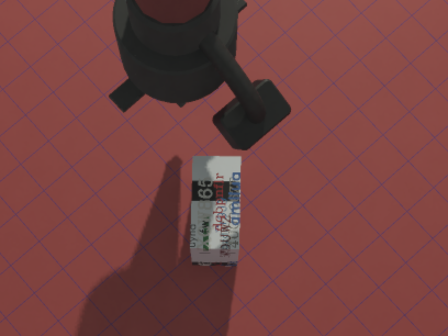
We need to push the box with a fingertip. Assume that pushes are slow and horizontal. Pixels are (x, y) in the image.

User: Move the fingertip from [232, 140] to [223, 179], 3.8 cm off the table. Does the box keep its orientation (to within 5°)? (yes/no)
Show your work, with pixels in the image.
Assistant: In the image, it goes mostly down.
The center of mass is at [215, 212].
The push's line passes through the center of mass.
Pushing down, through the center of mass, slides it with almost no turn.
Answer: yes
